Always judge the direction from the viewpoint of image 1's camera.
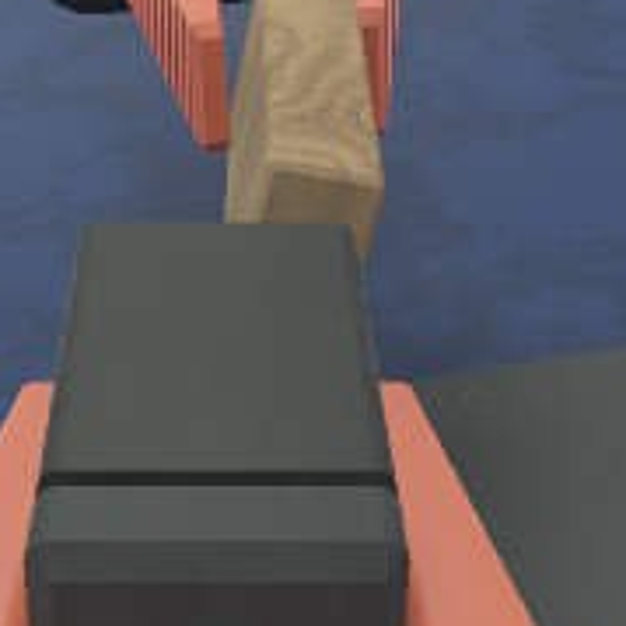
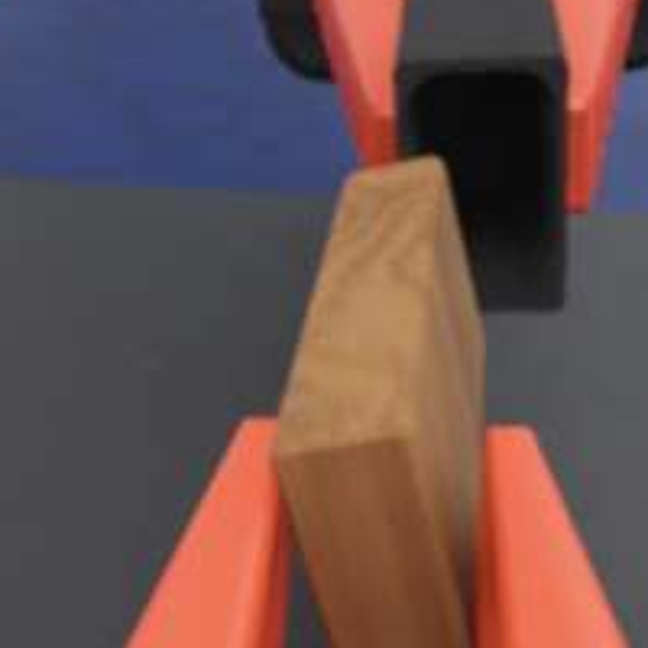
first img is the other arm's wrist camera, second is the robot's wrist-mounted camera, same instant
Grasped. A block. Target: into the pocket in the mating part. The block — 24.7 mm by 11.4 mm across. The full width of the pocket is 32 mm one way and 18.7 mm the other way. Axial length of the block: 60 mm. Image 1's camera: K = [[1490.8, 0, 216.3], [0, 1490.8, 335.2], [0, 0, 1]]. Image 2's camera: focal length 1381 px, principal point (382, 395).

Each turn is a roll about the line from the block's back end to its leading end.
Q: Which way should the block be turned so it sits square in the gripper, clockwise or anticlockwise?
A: Anticlockwise

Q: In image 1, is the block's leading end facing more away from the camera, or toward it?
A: Toward
